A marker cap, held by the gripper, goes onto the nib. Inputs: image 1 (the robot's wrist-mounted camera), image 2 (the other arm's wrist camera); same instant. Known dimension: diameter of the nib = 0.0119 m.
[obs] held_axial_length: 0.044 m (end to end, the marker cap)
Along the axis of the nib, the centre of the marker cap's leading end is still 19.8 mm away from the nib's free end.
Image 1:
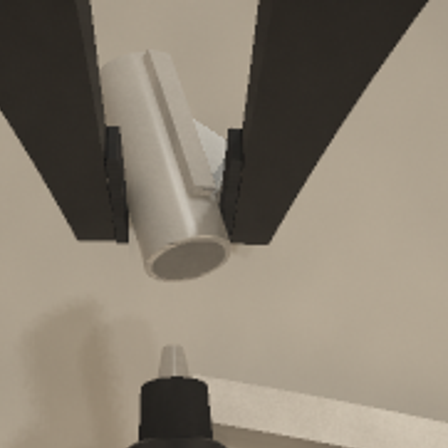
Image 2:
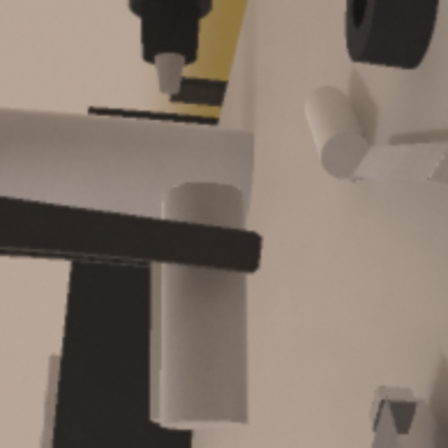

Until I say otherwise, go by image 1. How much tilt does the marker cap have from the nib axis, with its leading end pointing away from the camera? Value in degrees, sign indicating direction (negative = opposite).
-1
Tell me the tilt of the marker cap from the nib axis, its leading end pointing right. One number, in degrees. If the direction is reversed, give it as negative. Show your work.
Leading end at (189, 260)
30 mm back along its center line: (149, 130)
If it were straight, that would be at (181, 125)
The difference has a component of 32.9 px left
At about 5.3 px/mm, that's 32.9 / 5.3 = 6.2 mm
Its rear end leans asin(6.2 / 30) = 12° that way, so its leading end points right
Answer: 12
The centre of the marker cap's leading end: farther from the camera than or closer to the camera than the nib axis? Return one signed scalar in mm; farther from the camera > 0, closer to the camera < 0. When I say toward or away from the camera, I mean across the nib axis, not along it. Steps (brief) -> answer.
Image 1: leading end at (189, 260), nib at (172, 348)
Image 2: leading end at (203, 196), nib at (169, 91)
Let g be the gap along the axis, d the offset away from image 1's camera, and s the offset to the right in image 1
s ≈ 3.3 mm
In image 1 it looks 15.7 mm out along the axis: 0.93 g - 0.38 d = 15.7
In image 2 it looks 7.0 mm across the axis (right is positive): 1.0 d - 0.02 s = 7.0
Solving: g = 19.8 mm, d = 7.1 mm
Answer: 7.1
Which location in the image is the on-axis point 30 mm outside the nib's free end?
(166, 192)
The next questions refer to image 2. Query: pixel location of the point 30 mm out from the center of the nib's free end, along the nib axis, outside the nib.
(166, 246)
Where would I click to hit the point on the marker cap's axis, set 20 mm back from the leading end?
(204, 297)
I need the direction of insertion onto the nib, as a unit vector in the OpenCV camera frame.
[0.03, -1.00, 0.03]
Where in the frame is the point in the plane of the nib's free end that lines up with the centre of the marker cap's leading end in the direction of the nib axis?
(204, 97)
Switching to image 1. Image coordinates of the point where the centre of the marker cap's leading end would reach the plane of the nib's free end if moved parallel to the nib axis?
(193, 363)
